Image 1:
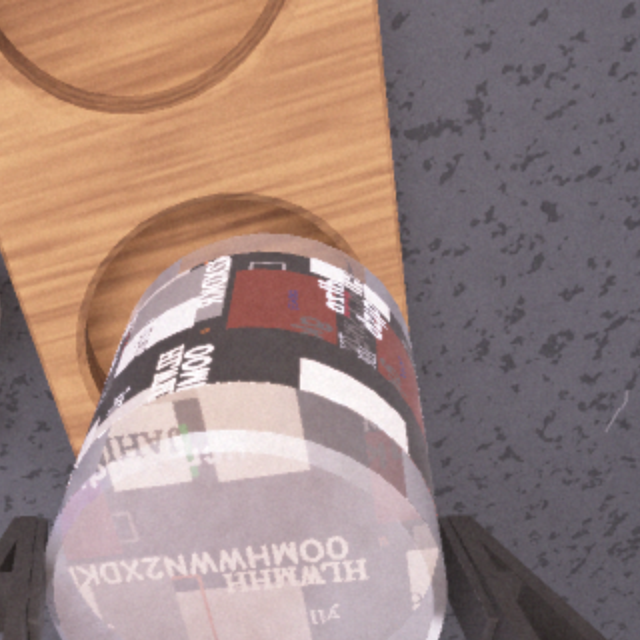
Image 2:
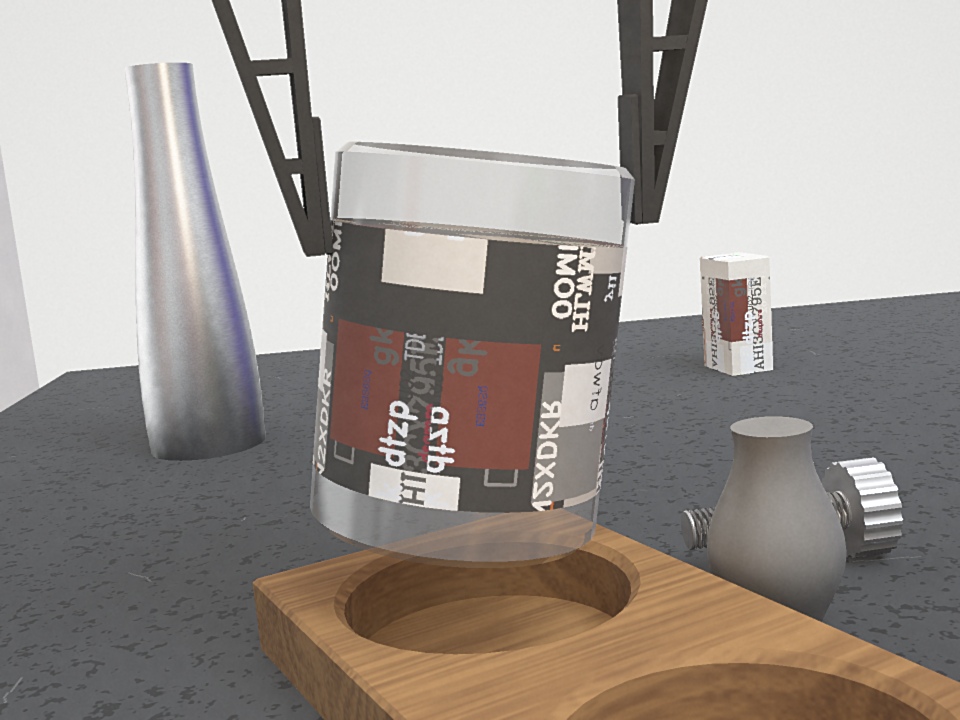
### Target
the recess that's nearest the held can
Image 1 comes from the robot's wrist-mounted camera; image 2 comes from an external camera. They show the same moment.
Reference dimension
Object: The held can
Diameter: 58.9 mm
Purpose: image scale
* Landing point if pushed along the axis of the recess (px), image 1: (253, 338)
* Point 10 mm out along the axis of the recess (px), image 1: (228, 364)
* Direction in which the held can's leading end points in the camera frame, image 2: [-0.09, 0.98, 0.15]
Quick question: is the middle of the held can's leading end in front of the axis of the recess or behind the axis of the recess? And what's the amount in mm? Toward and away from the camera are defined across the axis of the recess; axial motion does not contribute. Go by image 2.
In front, 2.3 mm
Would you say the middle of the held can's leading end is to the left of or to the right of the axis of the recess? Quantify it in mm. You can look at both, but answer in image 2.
Left, 5.9 mm
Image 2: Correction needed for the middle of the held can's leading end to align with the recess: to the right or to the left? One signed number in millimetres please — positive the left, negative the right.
-5.9
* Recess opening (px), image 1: (223, 343)
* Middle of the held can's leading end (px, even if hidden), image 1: (262, 371)
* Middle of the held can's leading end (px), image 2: (452, 521)
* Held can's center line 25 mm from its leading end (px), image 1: (255, 434)
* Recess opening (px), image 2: (486, 584)
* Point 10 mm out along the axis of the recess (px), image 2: (482, 539)
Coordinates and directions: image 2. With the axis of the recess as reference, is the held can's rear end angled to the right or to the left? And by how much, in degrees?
Right, 10°
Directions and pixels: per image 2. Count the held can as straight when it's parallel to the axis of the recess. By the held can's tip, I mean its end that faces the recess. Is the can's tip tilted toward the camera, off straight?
Yes.
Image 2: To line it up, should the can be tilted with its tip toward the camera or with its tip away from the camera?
Tilt it 2° with its tip away from the camera.
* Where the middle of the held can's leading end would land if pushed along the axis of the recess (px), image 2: (458, 591)
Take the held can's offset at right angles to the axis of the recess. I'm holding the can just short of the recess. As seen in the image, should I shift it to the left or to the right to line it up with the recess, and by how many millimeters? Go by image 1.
To the left, 6.3 mm
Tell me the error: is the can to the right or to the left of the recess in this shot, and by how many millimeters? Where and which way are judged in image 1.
To the right, 6.3 millimeters
